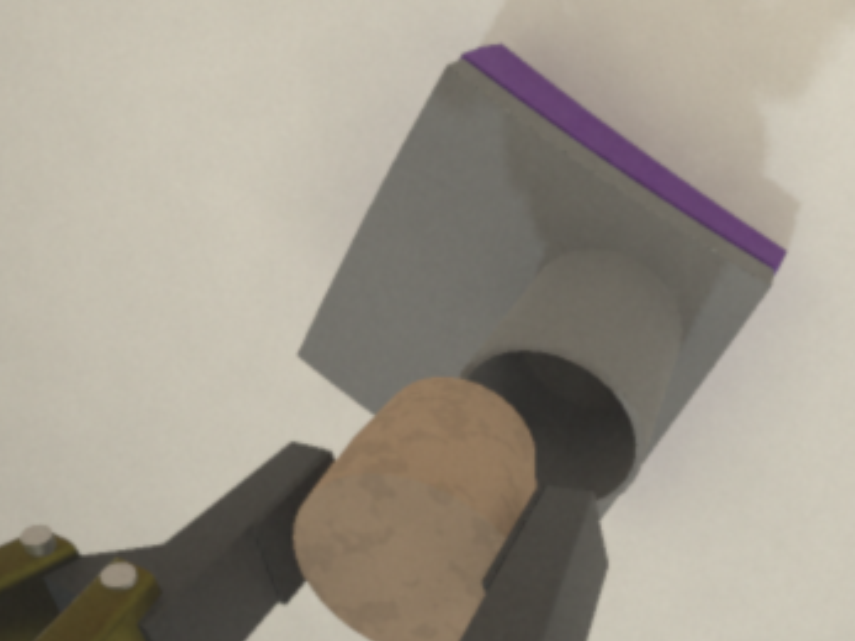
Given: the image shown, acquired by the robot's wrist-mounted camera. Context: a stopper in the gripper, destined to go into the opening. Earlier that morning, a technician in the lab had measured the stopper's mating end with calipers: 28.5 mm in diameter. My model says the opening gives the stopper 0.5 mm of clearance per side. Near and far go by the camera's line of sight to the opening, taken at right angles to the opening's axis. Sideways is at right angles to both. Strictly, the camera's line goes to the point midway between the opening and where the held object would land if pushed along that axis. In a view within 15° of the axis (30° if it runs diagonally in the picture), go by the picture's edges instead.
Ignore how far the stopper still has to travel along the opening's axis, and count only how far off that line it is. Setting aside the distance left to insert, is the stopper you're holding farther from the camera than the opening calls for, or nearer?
Farther
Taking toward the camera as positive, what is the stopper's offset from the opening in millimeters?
-7.0 mm
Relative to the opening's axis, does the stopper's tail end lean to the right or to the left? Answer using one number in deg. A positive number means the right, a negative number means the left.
7
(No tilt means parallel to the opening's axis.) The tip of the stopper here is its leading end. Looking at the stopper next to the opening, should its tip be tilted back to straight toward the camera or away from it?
Its tip should be tilted back toward the camera.
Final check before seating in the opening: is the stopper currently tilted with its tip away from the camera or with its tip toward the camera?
It is tilted with its tip 7° away from the camera.
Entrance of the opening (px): (544, 431)
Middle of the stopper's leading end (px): (457, 446)
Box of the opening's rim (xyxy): [457, 350, 635, 505]
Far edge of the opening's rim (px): (508, 488)
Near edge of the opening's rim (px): (585, 368)
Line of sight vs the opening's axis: 36 deg
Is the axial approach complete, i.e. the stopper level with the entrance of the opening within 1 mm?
No
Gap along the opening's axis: 6.8 mm
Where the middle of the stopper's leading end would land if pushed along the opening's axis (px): (472, 425)
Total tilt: 9 deg
